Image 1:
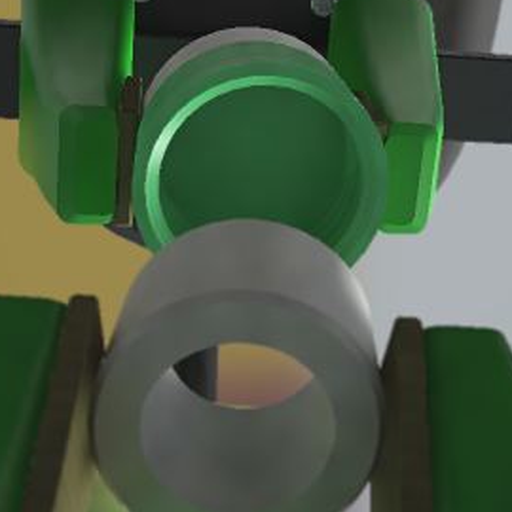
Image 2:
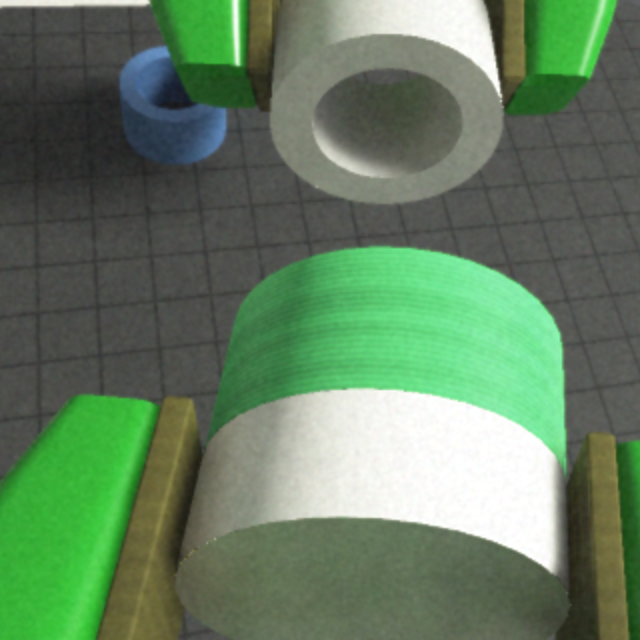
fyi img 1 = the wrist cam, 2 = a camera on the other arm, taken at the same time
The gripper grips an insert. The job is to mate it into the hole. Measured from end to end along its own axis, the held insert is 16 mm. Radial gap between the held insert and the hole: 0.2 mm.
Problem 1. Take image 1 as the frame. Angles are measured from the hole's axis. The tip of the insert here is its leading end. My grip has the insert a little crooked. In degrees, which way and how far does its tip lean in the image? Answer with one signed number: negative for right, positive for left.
-7°

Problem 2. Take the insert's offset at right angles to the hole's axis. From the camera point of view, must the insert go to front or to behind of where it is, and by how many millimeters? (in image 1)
To front, 5.8 mm

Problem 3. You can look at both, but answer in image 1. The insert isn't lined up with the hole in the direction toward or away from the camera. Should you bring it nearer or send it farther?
Nearer

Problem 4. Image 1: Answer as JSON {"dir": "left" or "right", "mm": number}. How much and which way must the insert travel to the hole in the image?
{"dir": "right", "mm": 5.2}

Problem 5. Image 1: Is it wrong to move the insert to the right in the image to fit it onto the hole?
No
